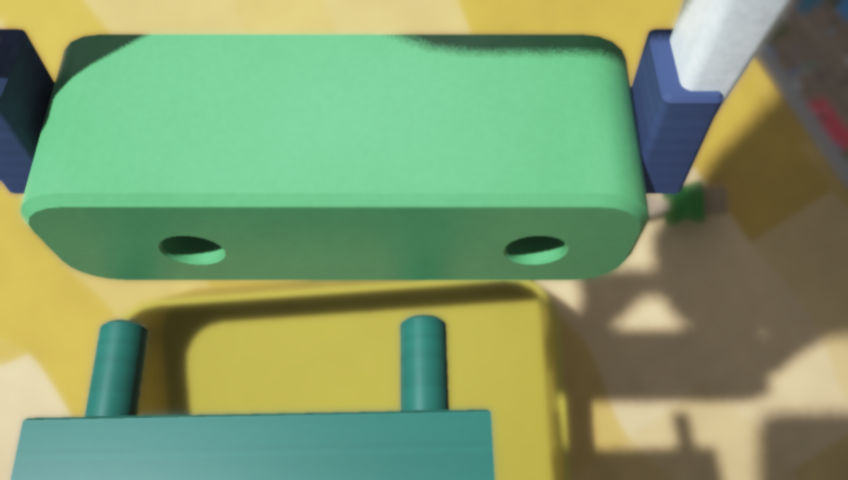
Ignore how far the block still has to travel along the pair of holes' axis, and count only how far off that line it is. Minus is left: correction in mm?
9.8 mm
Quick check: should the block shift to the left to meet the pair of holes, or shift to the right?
It should shift to the right.
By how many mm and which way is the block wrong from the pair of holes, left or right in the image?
9.8 mm left
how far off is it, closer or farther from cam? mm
farther, 18.0 mm
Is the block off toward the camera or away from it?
away
